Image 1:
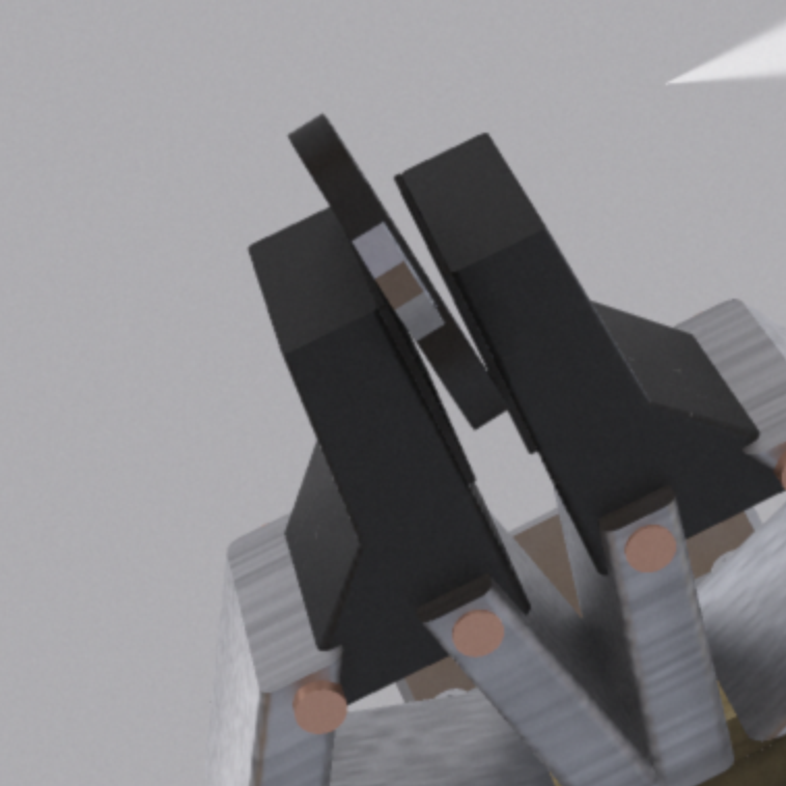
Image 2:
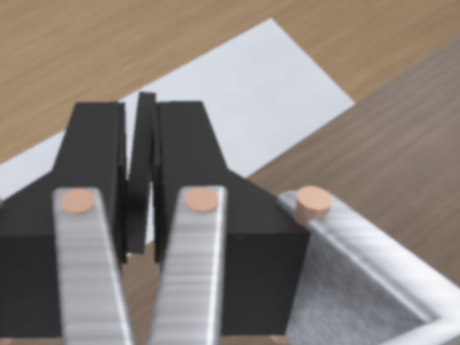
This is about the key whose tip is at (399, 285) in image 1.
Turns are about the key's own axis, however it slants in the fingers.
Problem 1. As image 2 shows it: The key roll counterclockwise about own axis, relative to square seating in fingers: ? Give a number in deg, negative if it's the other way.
-6

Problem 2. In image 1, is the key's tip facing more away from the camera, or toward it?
toward
